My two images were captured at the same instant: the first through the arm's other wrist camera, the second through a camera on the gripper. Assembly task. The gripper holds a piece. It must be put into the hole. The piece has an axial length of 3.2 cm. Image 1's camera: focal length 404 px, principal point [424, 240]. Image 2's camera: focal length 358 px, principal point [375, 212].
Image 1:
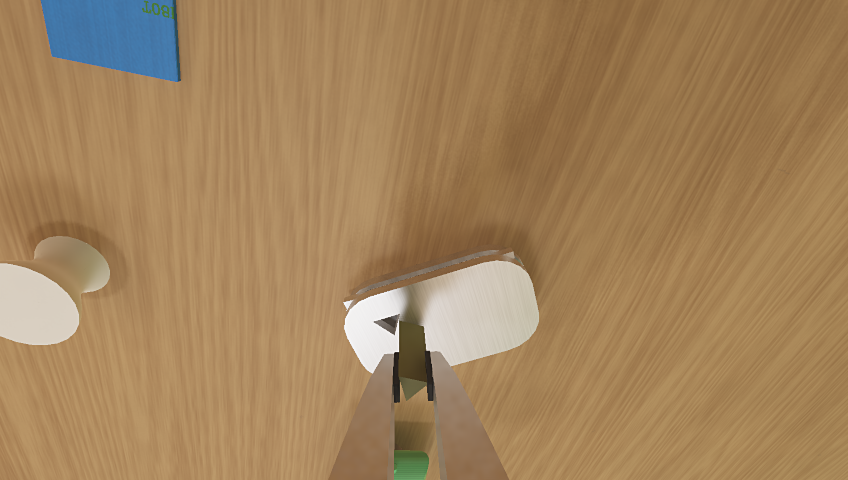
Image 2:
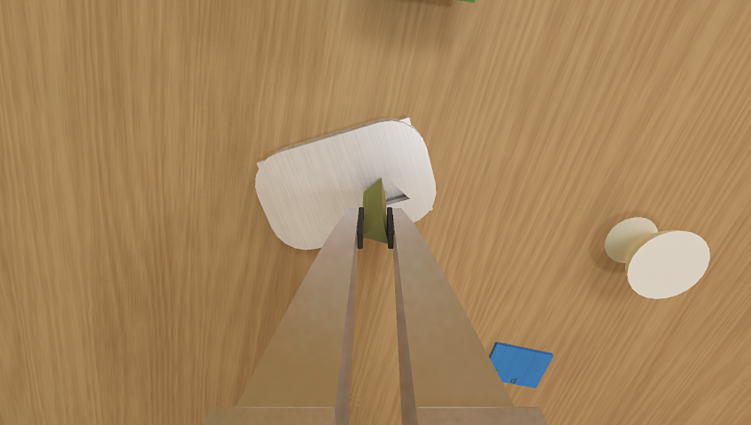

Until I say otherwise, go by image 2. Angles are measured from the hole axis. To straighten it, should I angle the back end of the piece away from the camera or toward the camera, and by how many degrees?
Toward the camera, 9 degrees

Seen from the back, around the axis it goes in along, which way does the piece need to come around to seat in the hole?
Counterclockwise

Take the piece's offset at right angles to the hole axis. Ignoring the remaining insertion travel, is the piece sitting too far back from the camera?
No.

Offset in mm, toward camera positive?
3.0 mm

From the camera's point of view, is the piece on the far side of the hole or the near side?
The near side

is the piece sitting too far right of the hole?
no

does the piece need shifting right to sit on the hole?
yes
